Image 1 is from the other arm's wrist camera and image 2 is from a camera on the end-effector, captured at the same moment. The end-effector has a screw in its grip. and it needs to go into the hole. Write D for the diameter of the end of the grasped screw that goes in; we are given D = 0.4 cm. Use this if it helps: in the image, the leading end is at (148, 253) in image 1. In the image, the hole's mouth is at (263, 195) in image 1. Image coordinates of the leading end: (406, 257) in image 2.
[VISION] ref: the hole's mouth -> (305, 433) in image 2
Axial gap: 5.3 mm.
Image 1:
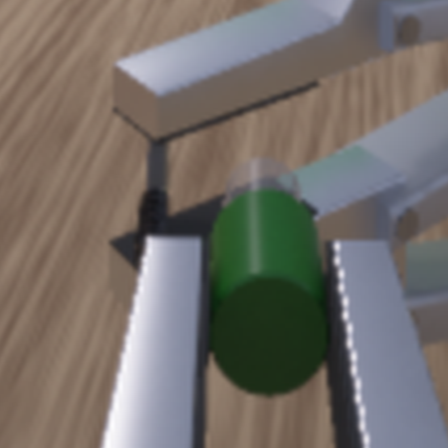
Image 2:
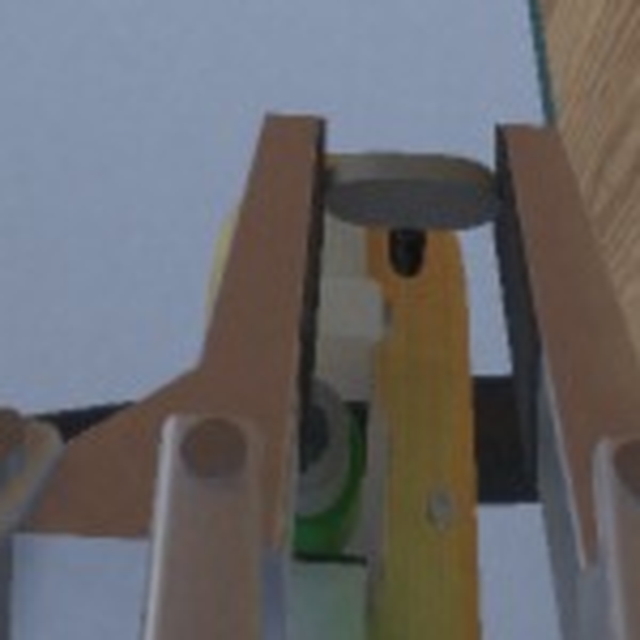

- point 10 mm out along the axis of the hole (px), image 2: (303, 403)
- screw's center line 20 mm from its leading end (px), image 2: (412, 180)
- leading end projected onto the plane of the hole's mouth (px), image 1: (145, 281)
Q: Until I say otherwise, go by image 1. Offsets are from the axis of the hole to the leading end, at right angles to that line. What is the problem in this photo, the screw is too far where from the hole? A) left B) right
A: A
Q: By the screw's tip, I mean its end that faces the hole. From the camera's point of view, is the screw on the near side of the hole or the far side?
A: The far side.
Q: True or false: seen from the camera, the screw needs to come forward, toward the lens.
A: True
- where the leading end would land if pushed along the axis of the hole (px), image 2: (404, 275)
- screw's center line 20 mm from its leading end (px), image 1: (159, 165)
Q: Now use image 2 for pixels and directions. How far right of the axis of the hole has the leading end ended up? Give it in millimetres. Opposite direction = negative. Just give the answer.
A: 10.7
